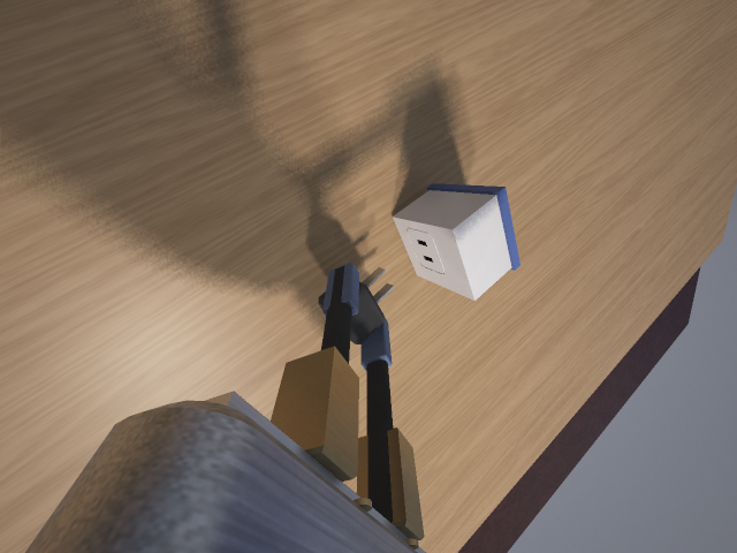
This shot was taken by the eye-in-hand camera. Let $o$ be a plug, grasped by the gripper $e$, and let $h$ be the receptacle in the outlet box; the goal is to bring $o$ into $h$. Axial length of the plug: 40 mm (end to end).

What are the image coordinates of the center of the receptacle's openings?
(425, 251)
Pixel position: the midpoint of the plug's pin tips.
(387, 277)
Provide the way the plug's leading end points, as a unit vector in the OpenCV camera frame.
[0.70, -0.63, 0.33]
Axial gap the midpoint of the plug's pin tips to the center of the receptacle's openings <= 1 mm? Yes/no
No
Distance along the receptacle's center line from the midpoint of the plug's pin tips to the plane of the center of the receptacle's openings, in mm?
32.8 mm
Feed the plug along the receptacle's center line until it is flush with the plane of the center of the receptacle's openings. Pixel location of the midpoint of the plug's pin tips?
(426, 245)
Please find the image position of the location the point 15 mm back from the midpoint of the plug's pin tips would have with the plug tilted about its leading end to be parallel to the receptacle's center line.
(367, 292)
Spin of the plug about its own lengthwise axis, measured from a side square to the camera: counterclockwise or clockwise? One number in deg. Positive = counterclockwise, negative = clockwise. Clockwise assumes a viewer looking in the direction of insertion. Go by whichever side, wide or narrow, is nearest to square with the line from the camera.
-36
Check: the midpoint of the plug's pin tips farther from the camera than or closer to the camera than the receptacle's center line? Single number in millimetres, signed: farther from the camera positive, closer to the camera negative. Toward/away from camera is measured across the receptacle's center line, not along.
-6.1
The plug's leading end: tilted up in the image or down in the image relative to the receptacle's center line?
Up
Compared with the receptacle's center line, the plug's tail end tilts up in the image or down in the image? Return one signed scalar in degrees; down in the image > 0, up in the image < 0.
4
